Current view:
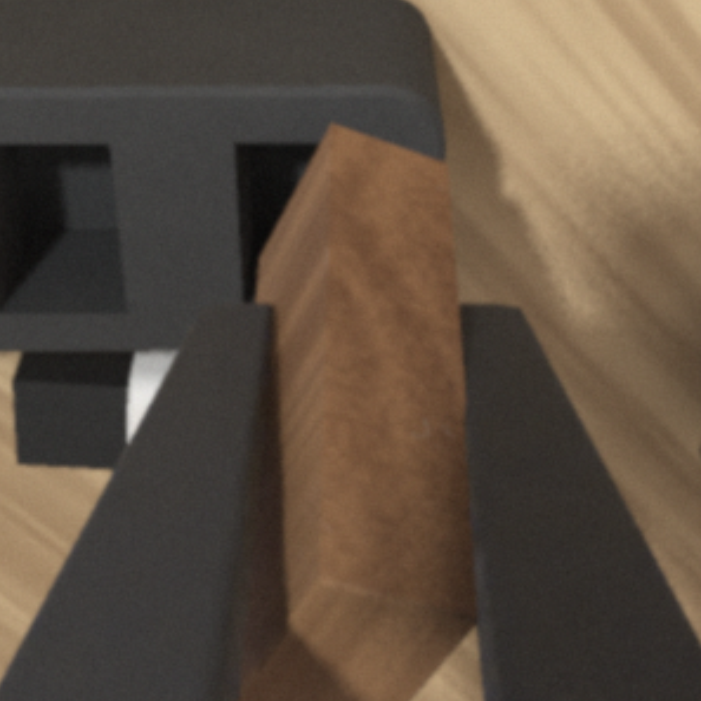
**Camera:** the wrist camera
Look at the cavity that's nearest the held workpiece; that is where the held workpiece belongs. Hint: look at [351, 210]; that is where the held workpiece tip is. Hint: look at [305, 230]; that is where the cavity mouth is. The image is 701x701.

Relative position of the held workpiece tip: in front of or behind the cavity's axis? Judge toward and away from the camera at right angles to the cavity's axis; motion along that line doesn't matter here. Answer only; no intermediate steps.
In front
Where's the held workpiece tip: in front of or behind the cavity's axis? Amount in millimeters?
In front, 5.8 mm
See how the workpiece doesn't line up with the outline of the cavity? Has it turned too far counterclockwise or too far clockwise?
clockwise
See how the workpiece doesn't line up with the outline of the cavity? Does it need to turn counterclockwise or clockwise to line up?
counterclockwise
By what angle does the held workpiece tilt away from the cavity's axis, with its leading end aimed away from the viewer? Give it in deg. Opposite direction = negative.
-10
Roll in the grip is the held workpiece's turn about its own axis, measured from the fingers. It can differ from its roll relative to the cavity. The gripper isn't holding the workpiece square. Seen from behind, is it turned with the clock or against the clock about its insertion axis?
It's turned with the clock.
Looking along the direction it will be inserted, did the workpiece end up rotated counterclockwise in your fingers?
No
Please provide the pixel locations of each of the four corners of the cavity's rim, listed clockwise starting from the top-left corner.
[234, 143], [373, 142], [372, 312], [243, 312]
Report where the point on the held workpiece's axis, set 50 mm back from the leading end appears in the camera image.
[347, 587]
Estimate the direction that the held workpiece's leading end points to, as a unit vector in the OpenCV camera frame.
[0.00, -0.65, 0.76]
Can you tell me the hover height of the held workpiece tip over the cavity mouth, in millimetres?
5.0 mm
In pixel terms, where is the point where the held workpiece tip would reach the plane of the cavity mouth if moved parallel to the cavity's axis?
[350, 188]
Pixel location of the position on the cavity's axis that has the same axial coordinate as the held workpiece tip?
[304, 253]
